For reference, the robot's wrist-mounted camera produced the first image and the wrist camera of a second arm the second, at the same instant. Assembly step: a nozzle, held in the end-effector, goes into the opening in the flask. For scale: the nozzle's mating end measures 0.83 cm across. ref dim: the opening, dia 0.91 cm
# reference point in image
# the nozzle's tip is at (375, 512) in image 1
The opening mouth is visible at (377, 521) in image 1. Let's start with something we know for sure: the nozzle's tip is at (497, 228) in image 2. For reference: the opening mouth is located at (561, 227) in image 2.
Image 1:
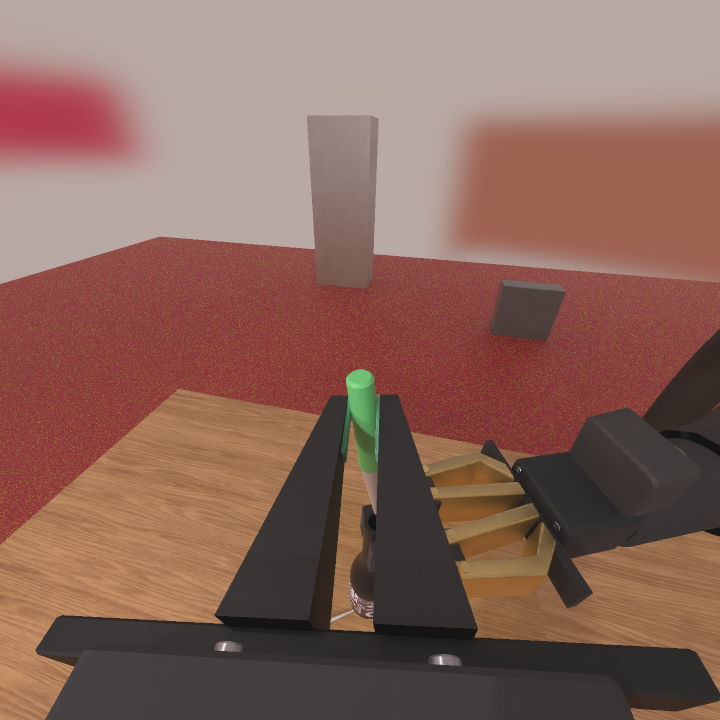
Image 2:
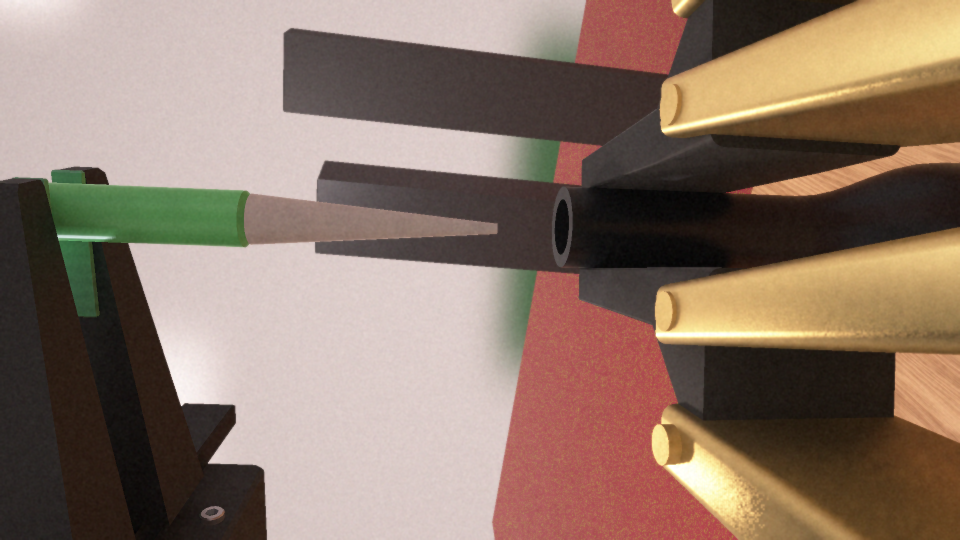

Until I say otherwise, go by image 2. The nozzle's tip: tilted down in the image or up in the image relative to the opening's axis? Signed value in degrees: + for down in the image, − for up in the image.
0
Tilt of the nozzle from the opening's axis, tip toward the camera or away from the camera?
Toward
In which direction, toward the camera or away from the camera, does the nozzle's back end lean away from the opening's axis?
Away
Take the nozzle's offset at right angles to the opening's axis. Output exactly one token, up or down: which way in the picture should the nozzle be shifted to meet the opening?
up
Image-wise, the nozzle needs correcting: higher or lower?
Higher
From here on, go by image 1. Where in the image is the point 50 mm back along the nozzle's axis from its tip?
(368, 448)
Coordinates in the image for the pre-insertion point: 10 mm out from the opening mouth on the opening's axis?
(378, 511)
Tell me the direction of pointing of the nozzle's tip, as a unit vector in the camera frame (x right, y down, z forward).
[0.09, 0.79, 0.60]
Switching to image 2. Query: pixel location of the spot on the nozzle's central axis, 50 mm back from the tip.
(188, 216)
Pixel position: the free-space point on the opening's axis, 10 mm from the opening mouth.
(501, 225)
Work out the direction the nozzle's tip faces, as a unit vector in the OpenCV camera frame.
[1.00, 0.04, 0.03]
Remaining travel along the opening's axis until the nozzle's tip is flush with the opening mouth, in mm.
10.4 mm
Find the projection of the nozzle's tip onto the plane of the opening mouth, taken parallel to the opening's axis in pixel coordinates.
(559, 230)
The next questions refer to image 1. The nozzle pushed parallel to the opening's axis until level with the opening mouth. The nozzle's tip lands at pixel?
(374, 523)
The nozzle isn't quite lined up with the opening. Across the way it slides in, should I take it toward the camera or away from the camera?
away
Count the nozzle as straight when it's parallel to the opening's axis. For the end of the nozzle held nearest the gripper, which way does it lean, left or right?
left
